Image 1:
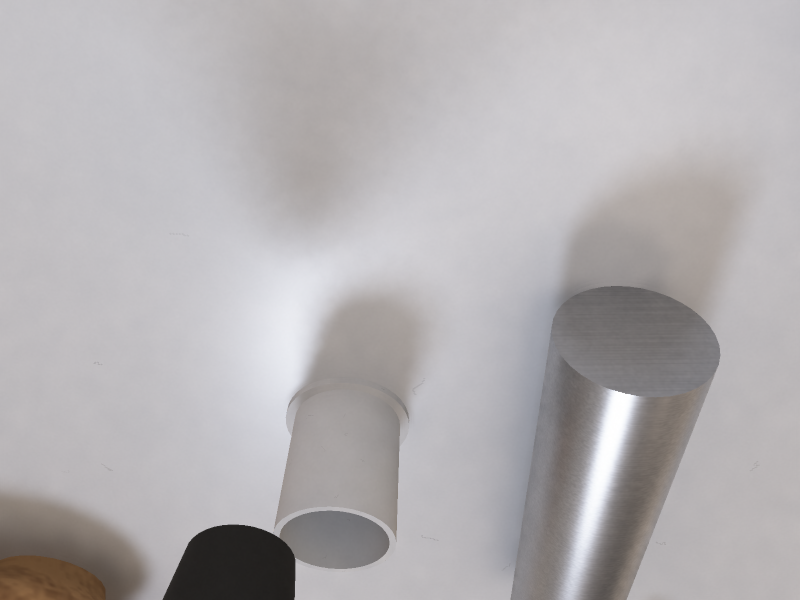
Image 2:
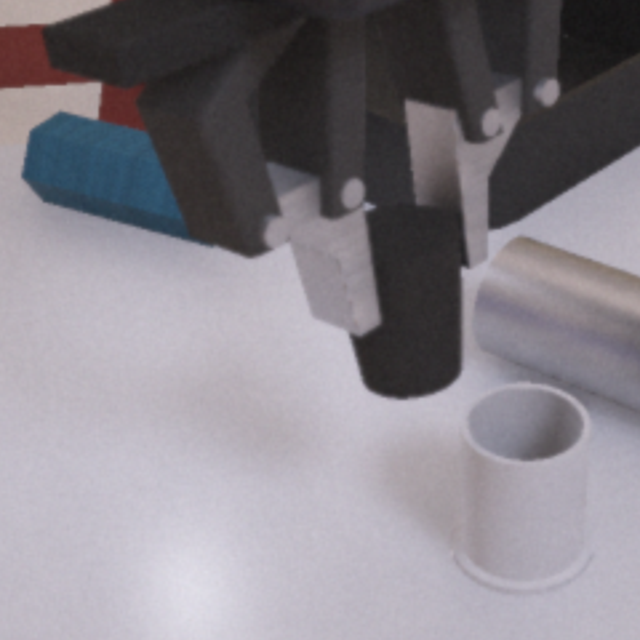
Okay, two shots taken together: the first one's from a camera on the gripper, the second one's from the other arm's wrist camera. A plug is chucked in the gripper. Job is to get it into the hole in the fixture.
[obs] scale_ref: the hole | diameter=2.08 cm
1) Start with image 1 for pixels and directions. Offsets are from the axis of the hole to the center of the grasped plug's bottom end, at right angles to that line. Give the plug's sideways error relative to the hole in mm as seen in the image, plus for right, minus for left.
-15.4 mm
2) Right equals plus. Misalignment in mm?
-15.4 mm
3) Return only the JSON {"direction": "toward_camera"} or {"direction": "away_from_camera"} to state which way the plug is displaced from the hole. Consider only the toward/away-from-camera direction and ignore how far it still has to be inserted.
{"direction": "toward_camera"}
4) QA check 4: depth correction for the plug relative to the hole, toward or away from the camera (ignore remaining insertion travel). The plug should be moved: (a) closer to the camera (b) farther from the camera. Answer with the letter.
b
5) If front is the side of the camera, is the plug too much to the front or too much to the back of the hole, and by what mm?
Too much to the front, 12.8 mm.
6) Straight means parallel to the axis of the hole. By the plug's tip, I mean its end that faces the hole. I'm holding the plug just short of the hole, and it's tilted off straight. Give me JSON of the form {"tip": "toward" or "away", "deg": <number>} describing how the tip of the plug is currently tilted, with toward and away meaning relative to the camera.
{"tip": "away", "deg": 8}
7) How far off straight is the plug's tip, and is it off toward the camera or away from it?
8°, away from the camera
